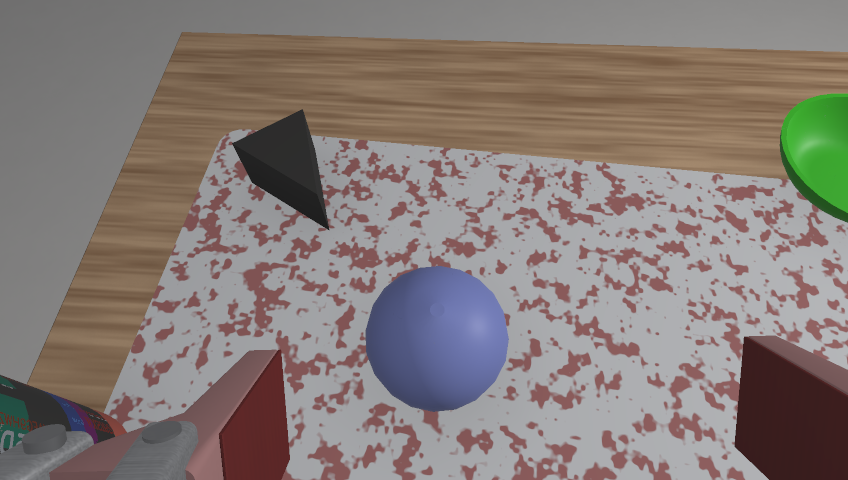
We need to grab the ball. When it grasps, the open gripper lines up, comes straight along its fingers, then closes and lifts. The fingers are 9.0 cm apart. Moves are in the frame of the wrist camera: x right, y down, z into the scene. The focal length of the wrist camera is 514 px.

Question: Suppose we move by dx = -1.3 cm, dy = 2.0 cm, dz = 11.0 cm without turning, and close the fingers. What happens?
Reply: It slips out of the fingers as they lift.

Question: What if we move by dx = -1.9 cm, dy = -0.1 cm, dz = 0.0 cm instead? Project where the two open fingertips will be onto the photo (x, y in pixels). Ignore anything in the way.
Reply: [189, 399] and [641, 386]

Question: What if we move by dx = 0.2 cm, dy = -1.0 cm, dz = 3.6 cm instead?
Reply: [329, 326] and [664, 317]

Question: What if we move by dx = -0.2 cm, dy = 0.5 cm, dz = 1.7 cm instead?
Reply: [297, 402] and [685, 391]

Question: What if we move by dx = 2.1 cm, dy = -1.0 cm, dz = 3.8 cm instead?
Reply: [399, 325] and [729, 315]
